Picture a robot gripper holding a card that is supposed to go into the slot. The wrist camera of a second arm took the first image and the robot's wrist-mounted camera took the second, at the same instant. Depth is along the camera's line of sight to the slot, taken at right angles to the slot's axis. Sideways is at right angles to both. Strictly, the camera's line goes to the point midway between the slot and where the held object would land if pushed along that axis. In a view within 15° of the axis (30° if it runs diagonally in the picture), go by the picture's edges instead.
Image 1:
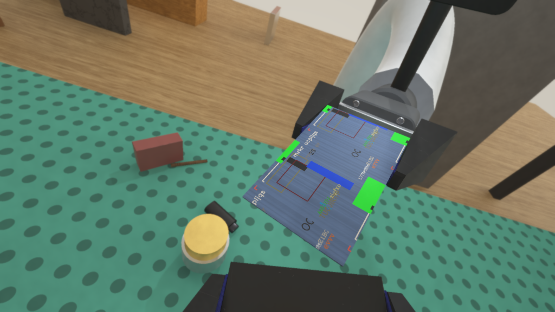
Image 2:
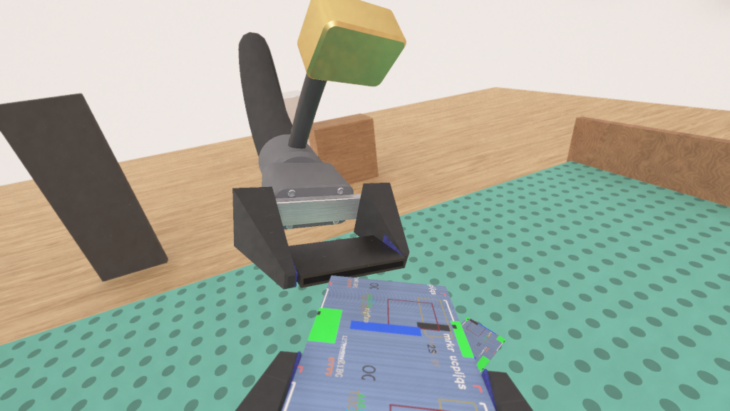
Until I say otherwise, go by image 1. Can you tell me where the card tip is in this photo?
x=287, y=228
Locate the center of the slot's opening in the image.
x=303, y=271
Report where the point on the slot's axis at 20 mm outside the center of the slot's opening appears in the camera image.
x=304, y=223
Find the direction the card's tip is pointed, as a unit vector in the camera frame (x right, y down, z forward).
[-0.60, 0.63, -0.49]
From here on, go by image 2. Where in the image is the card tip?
x=387, y=281
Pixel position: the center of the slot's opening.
x=357, y=271
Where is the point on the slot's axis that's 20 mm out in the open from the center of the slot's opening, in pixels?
x=377, y=291
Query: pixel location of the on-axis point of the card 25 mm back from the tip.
x=388, y=311
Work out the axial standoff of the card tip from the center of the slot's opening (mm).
16.5
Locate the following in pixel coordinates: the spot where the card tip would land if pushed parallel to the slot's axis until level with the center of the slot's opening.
x=371, y=266
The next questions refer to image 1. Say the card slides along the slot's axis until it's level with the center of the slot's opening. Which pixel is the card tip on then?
x=284, y=268
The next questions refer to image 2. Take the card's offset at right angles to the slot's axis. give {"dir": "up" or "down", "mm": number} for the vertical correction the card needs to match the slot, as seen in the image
{"dir": "down", "mm": 6.7}
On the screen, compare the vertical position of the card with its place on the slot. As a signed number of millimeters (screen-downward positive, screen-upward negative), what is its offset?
-6.7 mm
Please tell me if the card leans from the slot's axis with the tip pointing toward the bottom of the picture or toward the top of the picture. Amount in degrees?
21° up
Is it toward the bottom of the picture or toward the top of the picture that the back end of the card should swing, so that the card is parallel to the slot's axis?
up
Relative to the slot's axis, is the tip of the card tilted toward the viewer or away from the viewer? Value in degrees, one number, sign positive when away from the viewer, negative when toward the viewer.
+24
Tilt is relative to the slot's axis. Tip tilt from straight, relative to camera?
24° away from the camera.
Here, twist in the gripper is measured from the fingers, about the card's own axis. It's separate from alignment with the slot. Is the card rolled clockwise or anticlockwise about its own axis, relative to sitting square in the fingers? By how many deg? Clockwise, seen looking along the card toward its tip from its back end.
1° clockwise
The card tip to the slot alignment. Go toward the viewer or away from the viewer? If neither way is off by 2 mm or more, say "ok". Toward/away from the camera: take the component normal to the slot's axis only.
toward
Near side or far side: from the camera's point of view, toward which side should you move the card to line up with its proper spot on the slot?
Near side
